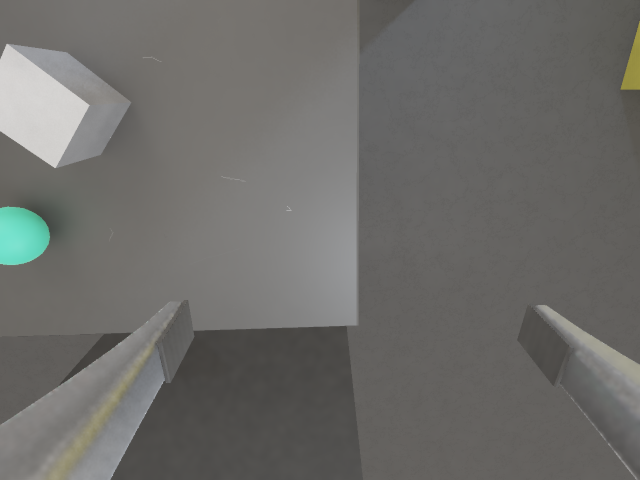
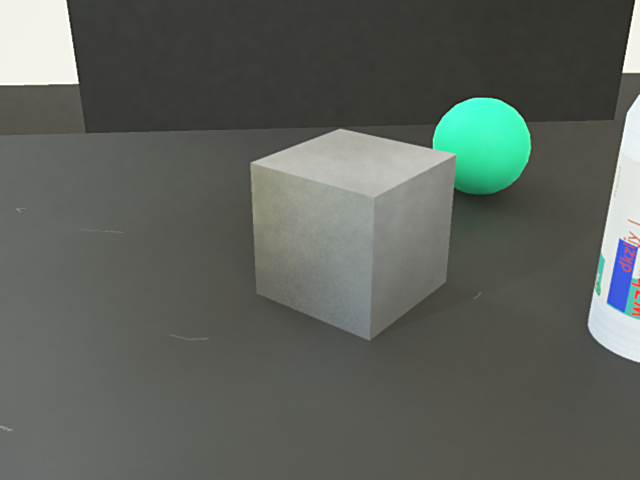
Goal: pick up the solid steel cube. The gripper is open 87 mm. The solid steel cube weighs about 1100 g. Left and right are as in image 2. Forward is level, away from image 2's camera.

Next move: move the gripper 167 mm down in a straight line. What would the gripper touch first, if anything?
Nothing
